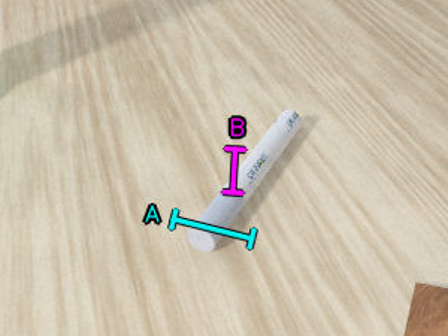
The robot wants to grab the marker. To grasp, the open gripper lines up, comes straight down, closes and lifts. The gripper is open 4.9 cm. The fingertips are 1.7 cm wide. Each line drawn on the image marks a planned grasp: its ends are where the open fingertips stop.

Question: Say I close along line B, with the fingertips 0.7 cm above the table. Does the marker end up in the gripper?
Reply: No.
